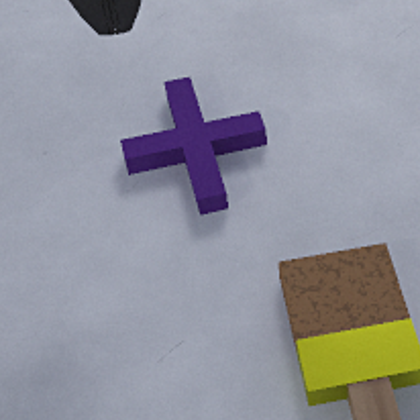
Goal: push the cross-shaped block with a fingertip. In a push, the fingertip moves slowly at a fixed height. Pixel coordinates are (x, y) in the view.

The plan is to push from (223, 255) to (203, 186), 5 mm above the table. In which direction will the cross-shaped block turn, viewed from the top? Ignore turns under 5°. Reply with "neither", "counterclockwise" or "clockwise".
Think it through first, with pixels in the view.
In the view, it goes mostly up.
The center of mass is at (194, 142).
The push's line passes through the center of mass.
Pushing up, through the center of mass, slides it with almost no turn.
Answer: neither
